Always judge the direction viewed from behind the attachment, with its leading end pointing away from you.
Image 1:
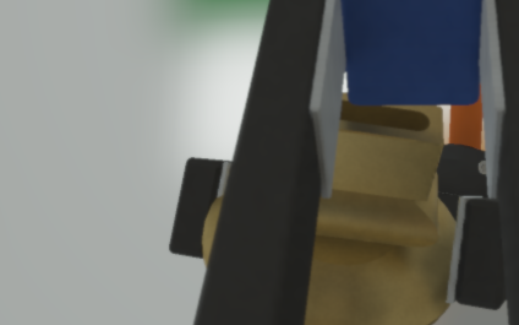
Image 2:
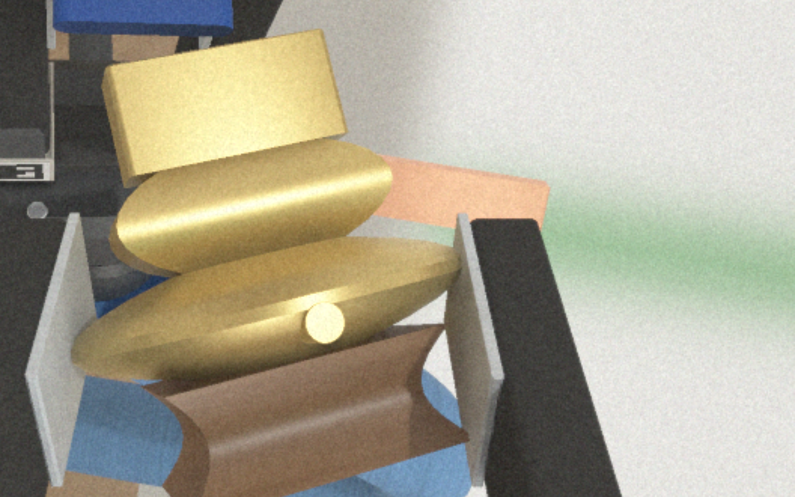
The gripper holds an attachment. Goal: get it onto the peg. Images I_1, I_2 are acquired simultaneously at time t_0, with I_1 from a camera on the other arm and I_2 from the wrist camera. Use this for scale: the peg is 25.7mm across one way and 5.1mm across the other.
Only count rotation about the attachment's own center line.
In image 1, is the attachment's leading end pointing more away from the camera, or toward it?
toward

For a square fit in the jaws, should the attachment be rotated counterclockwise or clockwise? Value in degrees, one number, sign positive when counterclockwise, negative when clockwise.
14
